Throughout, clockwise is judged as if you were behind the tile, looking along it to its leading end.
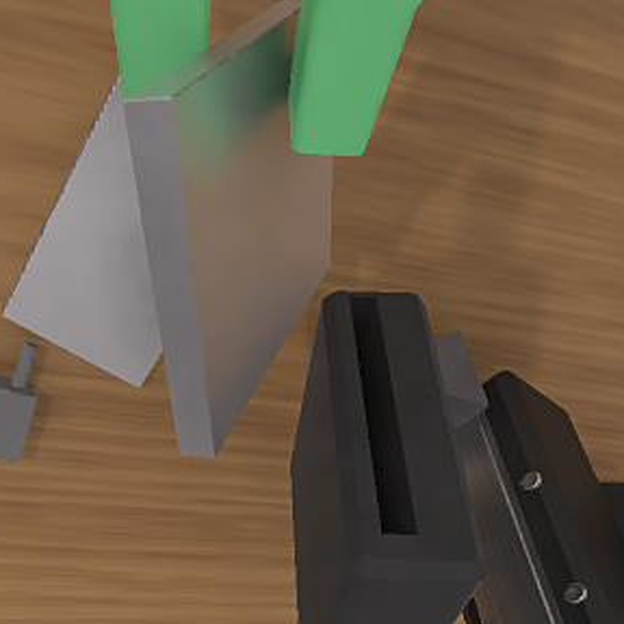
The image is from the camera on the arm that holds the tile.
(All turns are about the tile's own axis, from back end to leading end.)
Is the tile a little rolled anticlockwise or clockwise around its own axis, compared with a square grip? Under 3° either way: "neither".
Clockwise
